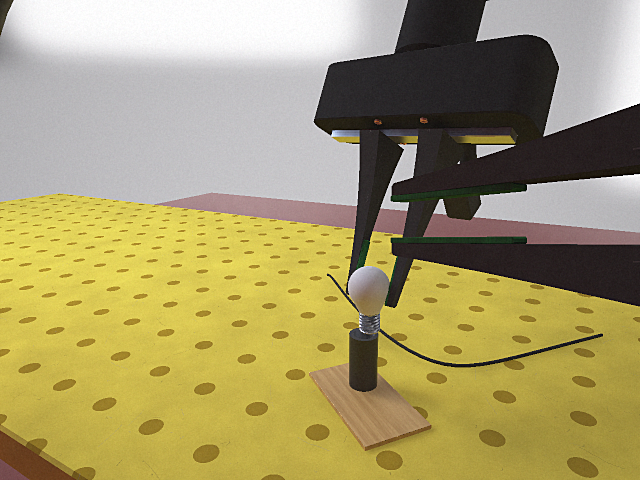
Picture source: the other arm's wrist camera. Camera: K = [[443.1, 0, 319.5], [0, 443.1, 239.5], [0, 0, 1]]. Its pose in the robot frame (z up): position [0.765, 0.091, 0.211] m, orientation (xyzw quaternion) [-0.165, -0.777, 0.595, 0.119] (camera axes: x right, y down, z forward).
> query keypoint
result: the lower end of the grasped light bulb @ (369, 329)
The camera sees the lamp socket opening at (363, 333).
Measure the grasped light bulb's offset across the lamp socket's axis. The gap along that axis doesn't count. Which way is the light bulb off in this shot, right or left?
It's off to the right.
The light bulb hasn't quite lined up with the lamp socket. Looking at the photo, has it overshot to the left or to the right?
It has overshot to the right.
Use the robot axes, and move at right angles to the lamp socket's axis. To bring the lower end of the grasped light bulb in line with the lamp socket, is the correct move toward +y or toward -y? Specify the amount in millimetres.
-y, 10 mm
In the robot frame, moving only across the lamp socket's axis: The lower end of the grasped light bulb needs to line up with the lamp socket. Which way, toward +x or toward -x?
-x
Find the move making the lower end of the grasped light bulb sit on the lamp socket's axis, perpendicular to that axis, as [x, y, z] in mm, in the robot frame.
[-1.3, -10.4, 0.0]
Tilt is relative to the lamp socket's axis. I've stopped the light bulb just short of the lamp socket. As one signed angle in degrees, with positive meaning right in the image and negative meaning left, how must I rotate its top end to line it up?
2°
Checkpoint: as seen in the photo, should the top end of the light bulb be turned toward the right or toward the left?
right
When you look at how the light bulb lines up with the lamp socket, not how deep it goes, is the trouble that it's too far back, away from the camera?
No
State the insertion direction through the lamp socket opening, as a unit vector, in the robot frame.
[0.00, 0.00, -1.00]
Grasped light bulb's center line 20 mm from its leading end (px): (369, 302)
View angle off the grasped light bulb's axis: 61°
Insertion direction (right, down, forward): [0.01, 0.96, 0.26]
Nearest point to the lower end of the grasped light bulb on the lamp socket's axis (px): (363, 322)
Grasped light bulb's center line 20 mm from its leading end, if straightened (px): (370, 301)
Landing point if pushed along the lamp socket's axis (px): (369, 340)
